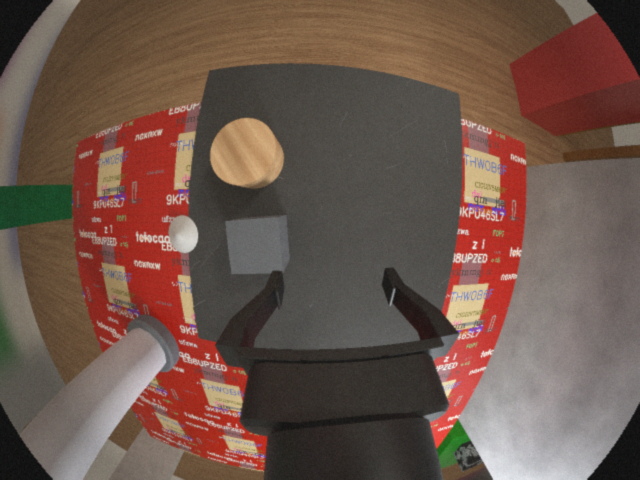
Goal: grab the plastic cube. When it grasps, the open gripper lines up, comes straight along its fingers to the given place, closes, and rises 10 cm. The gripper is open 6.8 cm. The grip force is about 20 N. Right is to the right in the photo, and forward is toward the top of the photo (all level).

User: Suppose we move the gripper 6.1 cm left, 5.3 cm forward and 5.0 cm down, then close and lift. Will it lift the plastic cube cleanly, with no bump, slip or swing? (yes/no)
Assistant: no

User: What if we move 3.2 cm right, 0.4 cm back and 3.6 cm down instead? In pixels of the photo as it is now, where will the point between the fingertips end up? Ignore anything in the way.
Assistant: [368, 268]

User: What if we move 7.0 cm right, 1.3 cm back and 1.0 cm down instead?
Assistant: [420, 286]
